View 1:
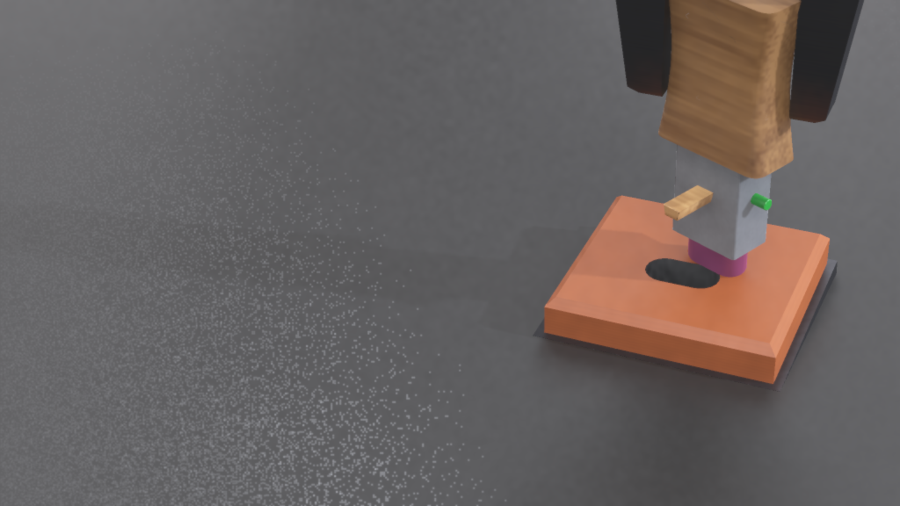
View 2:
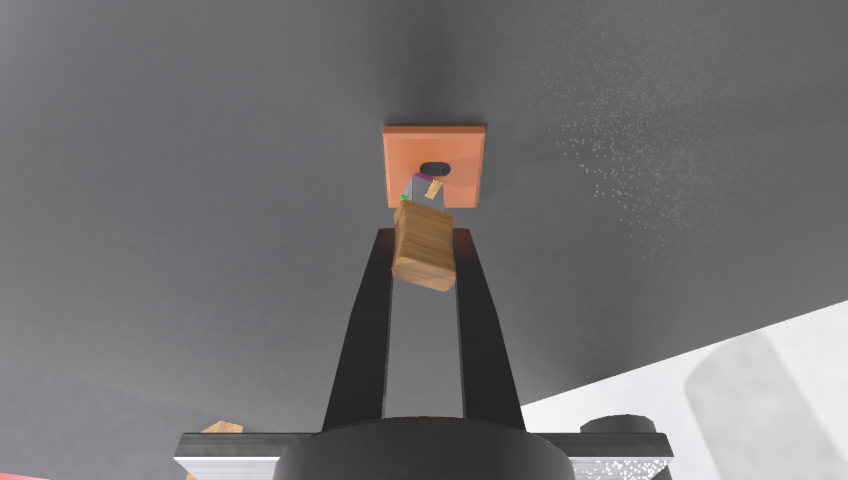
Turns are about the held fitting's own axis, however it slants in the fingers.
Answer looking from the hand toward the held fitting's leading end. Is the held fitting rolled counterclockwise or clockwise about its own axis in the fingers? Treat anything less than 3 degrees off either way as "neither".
Clockwise

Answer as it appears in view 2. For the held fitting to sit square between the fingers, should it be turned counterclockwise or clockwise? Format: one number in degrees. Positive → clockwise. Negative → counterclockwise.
-24
